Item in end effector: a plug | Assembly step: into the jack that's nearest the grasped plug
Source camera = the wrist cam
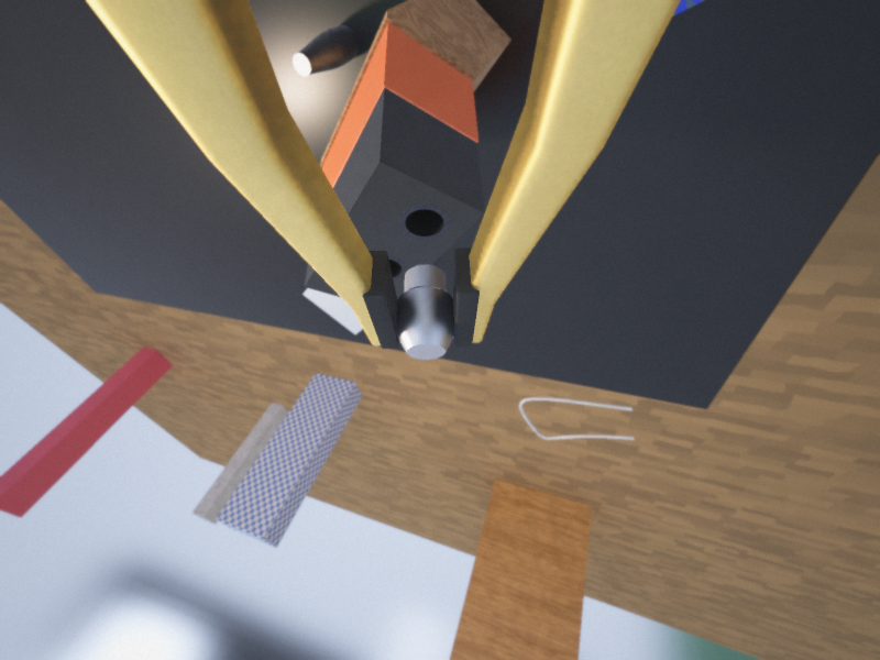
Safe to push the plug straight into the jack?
Yes. It's lined up and straight, so guide it straight in.
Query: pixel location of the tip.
(425, 272)
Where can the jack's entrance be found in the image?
(424, 223)
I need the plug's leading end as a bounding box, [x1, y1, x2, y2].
[411, 263, 439, 280]
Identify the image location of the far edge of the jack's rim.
(424, 236)
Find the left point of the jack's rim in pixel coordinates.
(405, 223)
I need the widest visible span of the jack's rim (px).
39
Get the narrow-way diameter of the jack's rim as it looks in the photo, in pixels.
27
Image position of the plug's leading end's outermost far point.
(425, 280)
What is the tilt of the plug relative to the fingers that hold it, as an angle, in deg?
90
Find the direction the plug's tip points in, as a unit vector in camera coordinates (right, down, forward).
[-0.03, -0.89, 0.45]
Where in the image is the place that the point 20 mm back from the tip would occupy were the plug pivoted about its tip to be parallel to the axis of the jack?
(425, 316)
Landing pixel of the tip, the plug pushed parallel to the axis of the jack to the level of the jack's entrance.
(424, 223)
